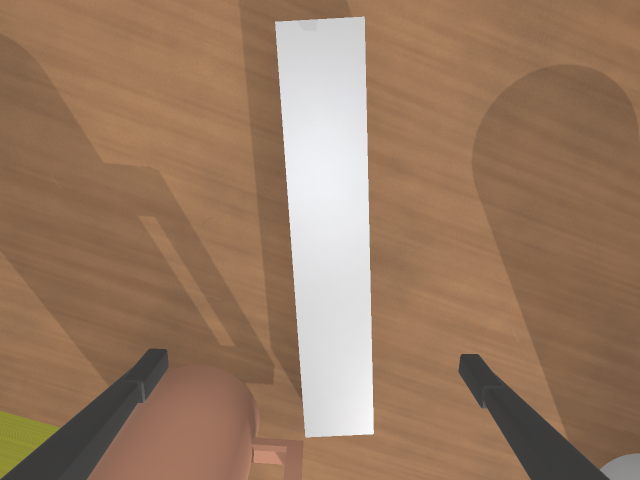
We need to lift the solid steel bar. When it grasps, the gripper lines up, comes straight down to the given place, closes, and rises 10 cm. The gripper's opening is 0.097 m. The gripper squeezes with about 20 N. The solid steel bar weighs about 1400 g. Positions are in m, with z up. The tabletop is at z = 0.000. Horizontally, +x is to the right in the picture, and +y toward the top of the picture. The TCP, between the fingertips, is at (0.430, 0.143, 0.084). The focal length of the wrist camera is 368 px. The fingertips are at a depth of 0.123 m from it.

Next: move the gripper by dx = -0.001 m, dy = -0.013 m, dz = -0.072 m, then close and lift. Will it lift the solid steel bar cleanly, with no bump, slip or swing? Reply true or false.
false
